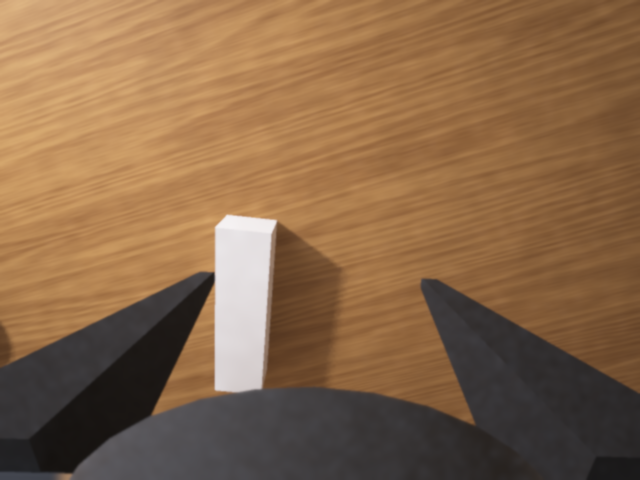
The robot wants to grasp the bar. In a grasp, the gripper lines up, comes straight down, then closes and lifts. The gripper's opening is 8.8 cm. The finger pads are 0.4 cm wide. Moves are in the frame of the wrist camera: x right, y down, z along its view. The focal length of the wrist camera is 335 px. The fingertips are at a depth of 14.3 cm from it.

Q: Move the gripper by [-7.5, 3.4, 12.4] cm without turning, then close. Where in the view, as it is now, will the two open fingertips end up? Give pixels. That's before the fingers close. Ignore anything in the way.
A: [170, 301] and [280, 305]

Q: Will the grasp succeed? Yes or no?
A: Yes
